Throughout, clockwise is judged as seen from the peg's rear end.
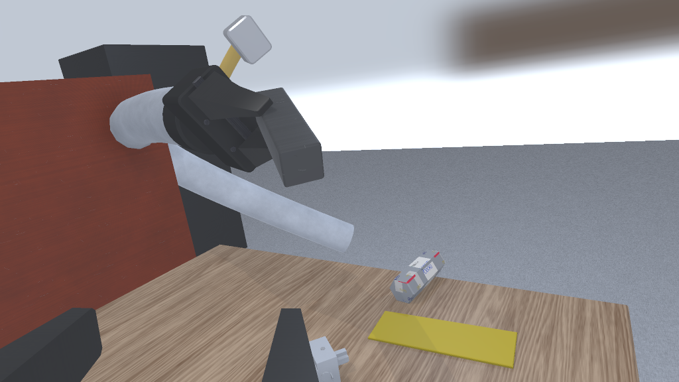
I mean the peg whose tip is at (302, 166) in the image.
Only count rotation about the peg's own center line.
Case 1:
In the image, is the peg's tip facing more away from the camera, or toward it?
Toward
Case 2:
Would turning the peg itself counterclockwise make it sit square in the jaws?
No
